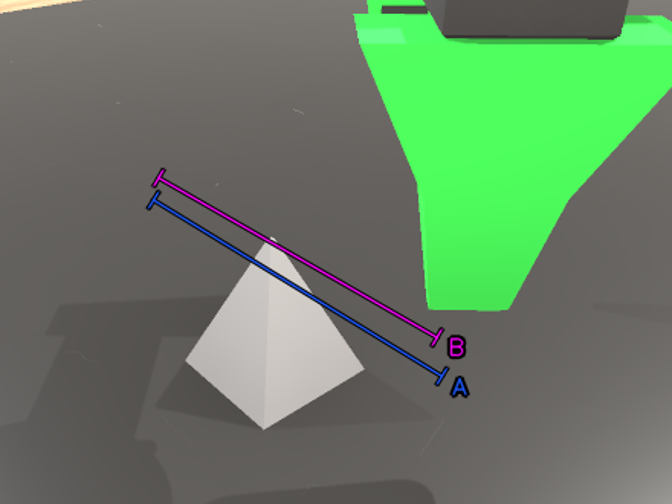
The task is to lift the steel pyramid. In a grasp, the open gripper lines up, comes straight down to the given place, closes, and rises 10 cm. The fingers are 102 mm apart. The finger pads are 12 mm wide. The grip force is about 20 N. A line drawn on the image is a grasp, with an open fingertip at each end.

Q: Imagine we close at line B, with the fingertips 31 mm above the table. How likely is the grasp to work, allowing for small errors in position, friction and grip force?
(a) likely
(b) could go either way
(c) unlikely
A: a
